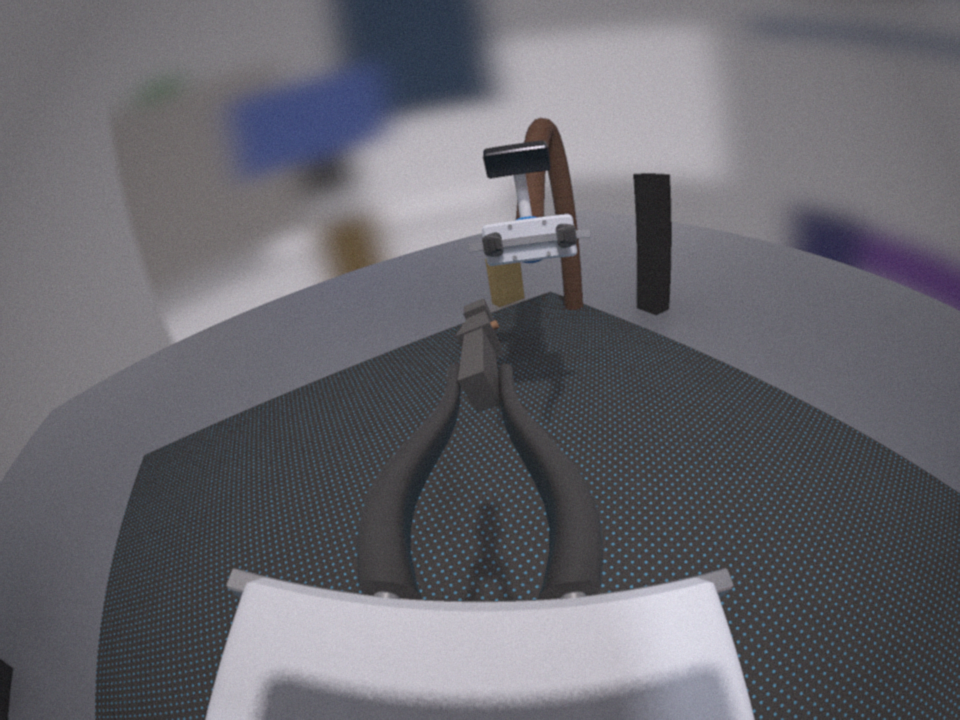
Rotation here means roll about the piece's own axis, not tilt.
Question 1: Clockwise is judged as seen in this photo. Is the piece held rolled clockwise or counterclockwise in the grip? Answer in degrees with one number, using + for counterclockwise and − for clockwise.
+24

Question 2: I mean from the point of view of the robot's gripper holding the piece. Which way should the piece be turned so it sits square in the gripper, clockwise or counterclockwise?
clockwise

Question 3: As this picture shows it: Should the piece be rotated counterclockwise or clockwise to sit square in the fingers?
clockwise

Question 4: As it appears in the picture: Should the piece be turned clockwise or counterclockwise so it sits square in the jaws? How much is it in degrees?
clockwise, 24 degrees
